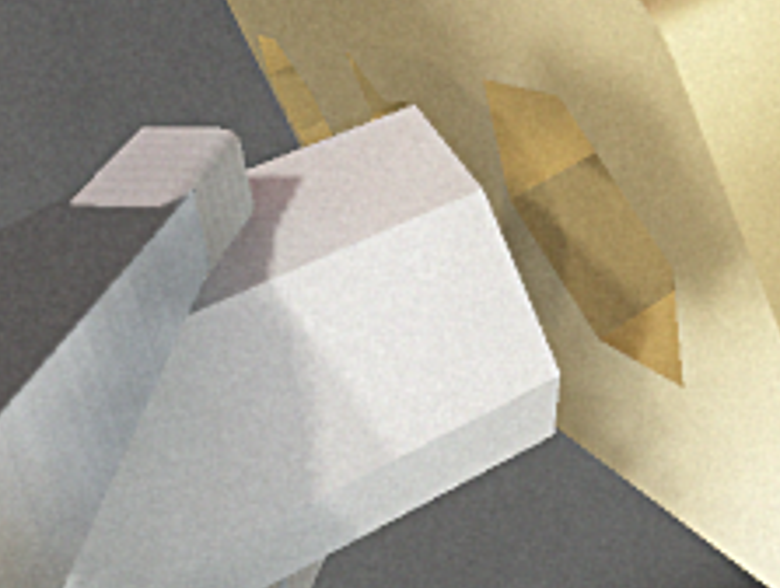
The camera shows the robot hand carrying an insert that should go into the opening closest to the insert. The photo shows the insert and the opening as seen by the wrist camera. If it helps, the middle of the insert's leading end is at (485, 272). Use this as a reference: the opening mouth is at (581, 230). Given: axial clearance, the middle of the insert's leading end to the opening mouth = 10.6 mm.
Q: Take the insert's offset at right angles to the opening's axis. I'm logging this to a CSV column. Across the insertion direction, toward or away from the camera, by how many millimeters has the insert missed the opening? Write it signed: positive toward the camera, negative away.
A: -5.2

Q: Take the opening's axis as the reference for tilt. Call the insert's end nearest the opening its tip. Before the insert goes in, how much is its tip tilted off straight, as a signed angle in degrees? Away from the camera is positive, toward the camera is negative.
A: -3.4°

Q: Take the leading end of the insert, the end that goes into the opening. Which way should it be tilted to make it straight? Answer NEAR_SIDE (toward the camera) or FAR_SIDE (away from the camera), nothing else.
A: FAR_SIDE

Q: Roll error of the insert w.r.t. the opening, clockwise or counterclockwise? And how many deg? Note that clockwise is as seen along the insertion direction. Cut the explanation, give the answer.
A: 17.6° clockwise

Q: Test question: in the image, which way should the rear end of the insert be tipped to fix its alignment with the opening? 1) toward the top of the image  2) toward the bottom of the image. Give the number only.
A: 2
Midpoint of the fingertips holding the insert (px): (243, 360)
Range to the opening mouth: 14.5 cm
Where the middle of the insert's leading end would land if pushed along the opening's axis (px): (563, 226)
